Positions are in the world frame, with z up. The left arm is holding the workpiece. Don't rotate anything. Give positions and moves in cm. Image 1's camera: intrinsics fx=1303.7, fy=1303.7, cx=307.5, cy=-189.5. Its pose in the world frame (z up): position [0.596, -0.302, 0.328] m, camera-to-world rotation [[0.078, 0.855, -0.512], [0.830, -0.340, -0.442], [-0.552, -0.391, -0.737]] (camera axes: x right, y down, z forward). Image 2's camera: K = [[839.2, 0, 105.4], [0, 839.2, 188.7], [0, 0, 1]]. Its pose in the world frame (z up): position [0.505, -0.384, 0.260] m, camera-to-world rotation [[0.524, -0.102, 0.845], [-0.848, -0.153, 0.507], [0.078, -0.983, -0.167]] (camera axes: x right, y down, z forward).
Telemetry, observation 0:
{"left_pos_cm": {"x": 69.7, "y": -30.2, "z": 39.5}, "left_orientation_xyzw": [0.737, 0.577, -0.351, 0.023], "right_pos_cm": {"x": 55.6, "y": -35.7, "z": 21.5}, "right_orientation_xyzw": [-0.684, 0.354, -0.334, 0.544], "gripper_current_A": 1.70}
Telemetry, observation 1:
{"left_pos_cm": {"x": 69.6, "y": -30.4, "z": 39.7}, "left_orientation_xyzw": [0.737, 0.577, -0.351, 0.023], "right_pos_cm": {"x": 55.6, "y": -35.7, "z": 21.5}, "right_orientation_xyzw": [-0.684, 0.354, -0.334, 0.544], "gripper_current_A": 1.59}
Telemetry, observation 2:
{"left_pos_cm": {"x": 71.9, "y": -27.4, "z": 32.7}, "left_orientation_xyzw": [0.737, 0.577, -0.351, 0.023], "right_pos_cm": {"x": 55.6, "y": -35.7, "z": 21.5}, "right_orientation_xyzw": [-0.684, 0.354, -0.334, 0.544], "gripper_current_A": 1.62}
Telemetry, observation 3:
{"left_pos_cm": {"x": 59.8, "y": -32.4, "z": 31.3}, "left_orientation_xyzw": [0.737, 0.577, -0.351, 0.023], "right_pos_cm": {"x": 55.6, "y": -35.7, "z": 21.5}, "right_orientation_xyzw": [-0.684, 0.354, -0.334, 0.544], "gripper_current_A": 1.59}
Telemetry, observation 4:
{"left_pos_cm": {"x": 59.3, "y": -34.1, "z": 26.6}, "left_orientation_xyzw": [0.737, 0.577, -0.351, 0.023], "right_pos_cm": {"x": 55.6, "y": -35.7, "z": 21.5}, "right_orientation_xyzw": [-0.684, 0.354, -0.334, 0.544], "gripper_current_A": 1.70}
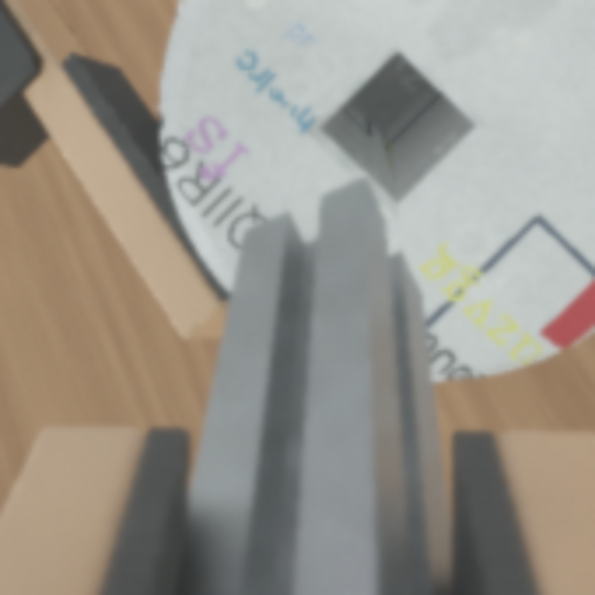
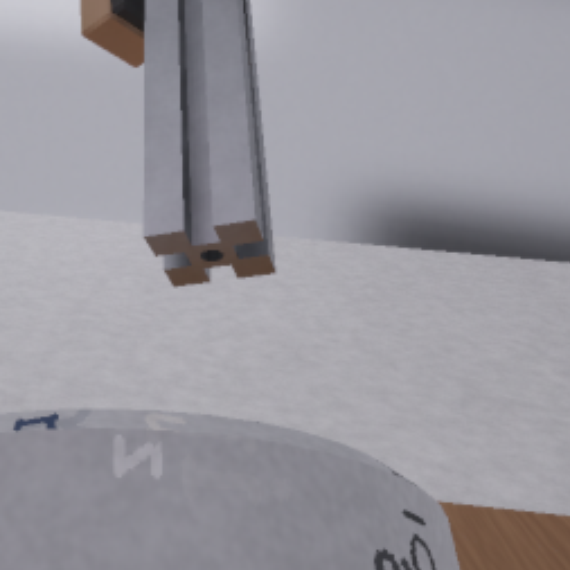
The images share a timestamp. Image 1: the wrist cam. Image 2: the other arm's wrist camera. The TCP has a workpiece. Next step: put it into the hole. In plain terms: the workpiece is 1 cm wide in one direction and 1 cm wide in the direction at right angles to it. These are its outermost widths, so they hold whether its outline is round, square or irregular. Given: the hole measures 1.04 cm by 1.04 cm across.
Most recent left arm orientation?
[0.737, 0.577, -0.351, 0.023]
